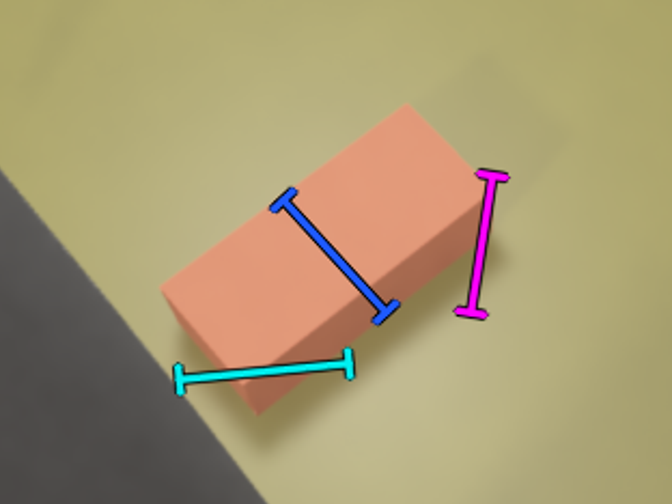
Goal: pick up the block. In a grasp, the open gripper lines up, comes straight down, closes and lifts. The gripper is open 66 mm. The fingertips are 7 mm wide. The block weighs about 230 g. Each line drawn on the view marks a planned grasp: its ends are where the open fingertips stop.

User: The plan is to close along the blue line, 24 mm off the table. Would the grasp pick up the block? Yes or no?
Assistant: Yes
